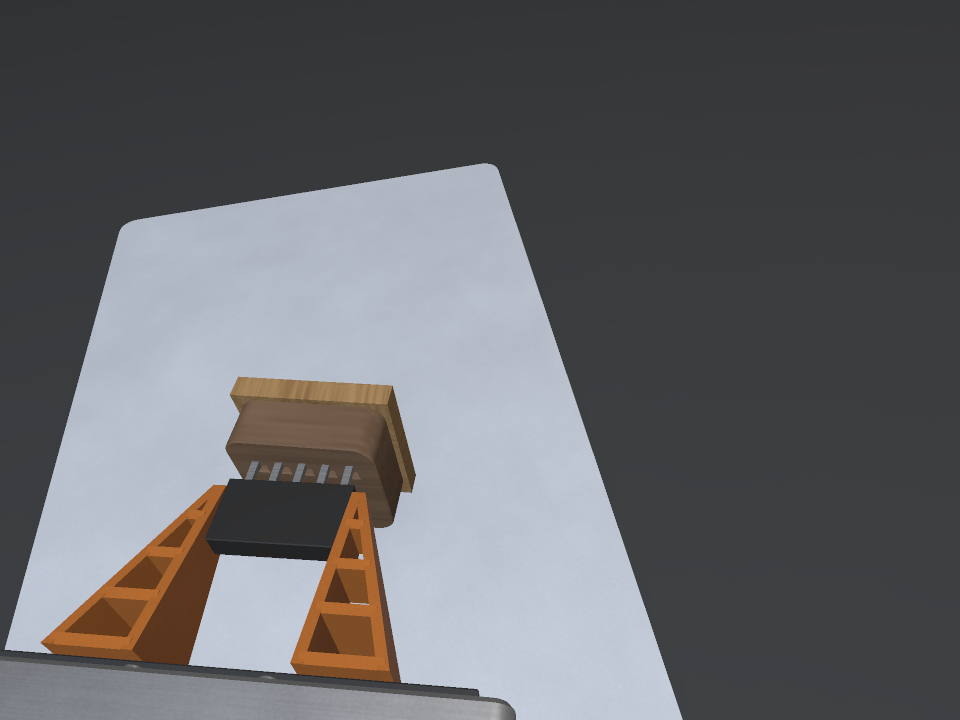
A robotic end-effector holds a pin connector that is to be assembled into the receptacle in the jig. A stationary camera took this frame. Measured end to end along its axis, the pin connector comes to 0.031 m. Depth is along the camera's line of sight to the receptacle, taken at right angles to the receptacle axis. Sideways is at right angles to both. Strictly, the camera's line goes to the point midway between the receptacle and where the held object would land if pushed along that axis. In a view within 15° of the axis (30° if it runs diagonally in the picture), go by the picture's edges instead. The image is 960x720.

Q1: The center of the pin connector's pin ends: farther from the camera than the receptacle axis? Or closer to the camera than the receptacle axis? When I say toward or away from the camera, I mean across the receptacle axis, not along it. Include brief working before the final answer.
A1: Leading end at x=302, y=465, receptacle at x=307, y=472
Gap along the axis ≈ 0.8 mm
Pushed straight in, it lands at x=303, y=463
Its miss has a component of 7.1 px closer to the camera
Scale that way ≈ 1.49 px/mm
Offset = 7.1 / 1.49 = 4.8 mm
Final answer: closer

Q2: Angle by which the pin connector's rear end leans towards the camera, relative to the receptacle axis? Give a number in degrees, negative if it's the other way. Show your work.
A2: Leading end at x=302, y=465
30 mm back along its center line: x=275, y=546
If it were straight, that would be at x=273, y=549
The difference has a component of 2.6 px closer to the camera
At about 1.36 px/mm, that's 2.6 / 1.36 = 1.9 mm
Its rear end leans asin(1.9 / 30) = 4° that way, so its leading end points farther from the camera
Final answer: +4

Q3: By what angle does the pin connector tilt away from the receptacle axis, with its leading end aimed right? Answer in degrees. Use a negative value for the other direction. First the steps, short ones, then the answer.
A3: Leading end at x=302, y=465
30 mm back along its center line: x=275, y=546
If it were straight, that would be at x=273, y=549
The difference has a component of 1.2 px right
At about 3.37 px/mm, that's 1.2 / 3.37 = 0.4 mm
Its rear end leans asin(0.4 / 30) = 1° that way, so its leading end points left
Final answer: -1
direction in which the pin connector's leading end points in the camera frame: [0.10, -0.71, 0.69]
